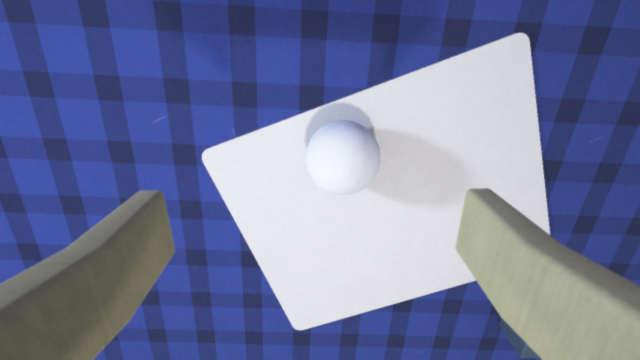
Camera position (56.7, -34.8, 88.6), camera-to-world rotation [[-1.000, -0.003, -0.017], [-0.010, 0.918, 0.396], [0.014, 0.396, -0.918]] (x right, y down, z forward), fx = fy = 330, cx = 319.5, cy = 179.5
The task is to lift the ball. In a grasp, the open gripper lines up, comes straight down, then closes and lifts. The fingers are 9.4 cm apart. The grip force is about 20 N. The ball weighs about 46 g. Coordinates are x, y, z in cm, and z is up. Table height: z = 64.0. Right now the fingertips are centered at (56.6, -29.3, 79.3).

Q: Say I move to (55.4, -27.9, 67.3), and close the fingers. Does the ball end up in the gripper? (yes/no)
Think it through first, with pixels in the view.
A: Open fingertips: (263, 149) and (401, 149)
Their height above the table: 3.3 cm
Way in: clear.
The fingers overlap it by 2.0 cm from their tips.
Width at the pads: 5.0 cm
Once gripped, the pads press on it about 10° from head-on.
Weight: about 46 g
Center of mass: (342, 158), 0.8 cm horizontally from the middle of where it's gripped
The pads can hold that.
Answer: yes

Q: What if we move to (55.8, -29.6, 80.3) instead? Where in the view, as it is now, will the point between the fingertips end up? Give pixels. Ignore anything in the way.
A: (344, 230)

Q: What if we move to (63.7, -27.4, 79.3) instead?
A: (108, 270)

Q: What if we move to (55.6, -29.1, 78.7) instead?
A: (344, 217)
